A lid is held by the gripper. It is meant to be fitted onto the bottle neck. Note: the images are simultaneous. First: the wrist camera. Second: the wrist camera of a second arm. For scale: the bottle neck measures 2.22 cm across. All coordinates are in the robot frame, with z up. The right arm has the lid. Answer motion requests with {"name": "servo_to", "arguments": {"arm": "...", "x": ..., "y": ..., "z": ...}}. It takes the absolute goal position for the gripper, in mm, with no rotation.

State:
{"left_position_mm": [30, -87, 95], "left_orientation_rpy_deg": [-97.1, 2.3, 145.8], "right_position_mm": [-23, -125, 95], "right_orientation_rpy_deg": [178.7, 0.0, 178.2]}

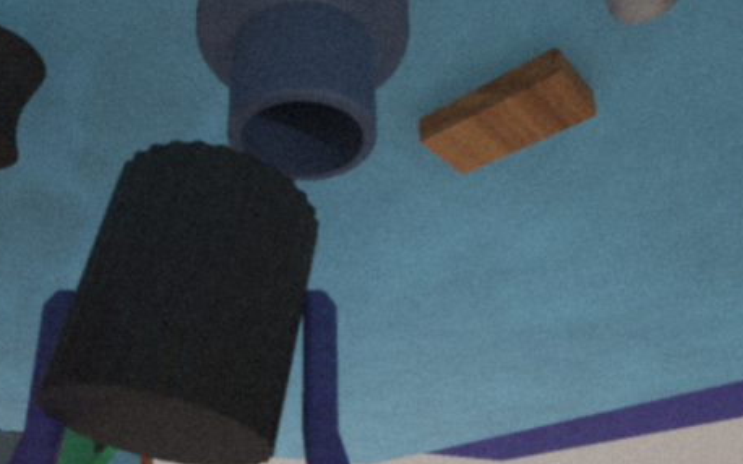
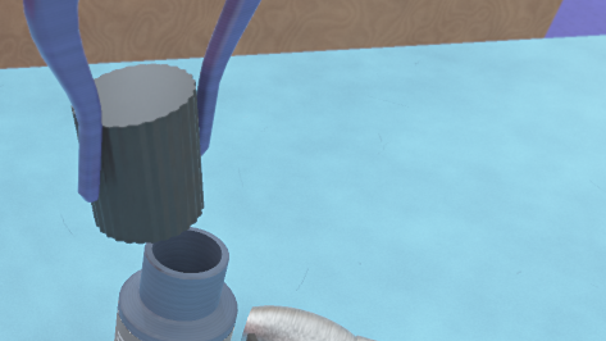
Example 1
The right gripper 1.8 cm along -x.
{"name": "servo_to", "arguments": {"arm": "right", "x": -41, "y": -125, "z": 95}}
